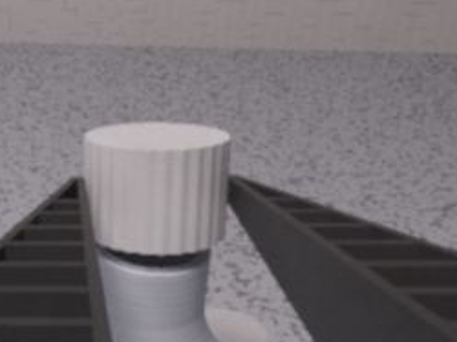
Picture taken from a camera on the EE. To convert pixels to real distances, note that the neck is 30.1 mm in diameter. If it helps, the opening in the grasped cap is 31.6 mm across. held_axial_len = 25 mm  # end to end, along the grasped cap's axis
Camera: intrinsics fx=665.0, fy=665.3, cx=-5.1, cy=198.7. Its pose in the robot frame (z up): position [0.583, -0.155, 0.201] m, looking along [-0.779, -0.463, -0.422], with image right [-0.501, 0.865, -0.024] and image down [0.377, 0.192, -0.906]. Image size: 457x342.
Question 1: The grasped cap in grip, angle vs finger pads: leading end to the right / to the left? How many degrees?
0°
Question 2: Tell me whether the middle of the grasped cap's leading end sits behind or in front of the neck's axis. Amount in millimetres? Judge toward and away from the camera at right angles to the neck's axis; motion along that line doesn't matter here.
1 mm behind
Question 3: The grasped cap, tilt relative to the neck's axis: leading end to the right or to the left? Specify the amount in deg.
3° right
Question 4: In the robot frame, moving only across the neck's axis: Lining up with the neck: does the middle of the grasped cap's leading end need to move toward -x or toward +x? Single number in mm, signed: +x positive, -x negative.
1
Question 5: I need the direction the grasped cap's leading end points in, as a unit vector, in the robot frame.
[0.12, 0.09, -0.99]
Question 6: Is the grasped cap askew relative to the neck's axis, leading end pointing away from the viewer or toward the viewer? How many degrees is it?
8° toward
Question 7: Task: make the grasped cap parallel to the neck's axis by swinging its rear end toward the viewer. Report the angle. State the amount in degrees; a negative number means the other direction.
8
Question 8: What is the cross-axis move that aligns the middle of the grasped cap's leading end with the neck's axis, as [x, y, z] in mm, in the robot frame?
[0.7, 0.0, 0.0]
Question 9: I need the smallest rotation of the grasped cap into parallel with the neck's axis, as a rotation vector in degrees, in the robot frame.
[-5, 7, 0]
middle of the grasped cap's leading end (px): (153, 229)
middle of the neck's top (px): (151, 243)
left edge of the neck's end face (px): (95, 238)
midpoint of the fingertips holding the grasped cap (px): (153, 185)
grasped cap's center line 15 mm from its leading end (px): (154, 173)
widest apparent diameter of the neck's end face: 114 px
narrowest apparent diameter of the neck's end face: 53 px
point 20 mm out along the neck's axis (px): (157, 172)
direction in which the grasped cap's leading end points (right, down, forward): [0.04, 0.96, 0.28]
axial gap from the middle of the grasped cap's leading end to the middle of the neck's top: 4 mm
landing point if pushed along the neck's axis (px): (151, 242)
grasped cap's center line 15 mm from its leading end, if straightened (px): (157, 176)
